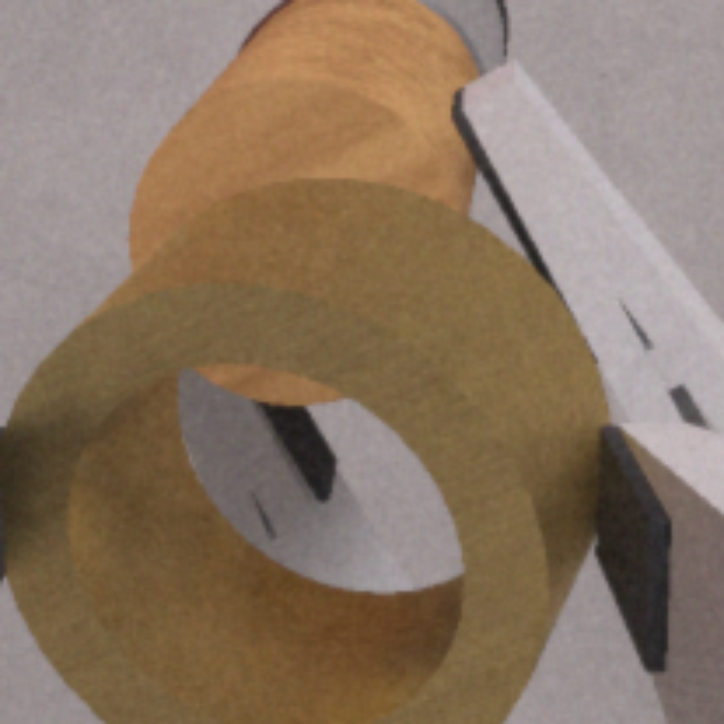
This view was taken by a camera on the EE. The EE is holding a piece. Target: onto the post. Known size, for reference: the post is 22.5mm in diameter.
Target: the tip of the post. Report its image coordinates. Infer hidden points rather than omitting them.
(293, 245)

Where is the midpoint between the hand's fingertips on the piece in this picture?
(303, 491)

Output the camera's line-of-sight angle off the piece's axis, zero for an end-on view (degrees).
30.5°

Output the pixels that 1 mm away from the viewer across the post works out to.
14.5

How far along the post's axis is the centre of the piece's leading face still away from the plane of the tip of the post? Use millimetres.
Hard to tell when looking along the axis: about 9 to 27 mm. A look from the side would settle it.

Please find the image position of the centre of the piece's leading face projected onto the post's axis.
(272, 287)

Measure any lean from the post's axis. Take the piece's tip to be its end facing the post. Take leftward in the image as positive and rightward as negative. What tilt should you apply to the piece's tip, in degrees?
8.7°

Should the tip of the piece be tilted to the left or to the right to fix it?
The tip should be tilted to the left.

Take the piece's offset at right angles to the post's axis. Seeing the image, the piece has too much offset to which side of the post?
The right

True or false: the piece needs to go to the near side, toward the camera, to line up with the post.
True

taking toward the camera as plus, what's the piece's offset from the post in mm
-7 mm

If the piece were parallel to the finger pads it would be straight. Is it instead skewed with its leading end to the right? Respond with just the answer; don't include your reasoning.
Yes

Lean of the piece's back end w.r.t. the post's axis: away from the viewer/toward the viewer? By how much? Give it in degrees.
Away, 12.1°

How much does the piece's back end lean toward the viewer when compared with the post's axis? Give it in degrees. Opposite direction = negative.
-12.1

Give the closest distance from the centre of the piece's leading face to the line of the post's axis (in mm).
10 mm

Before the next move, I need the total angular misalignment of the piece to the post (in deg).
14.8°
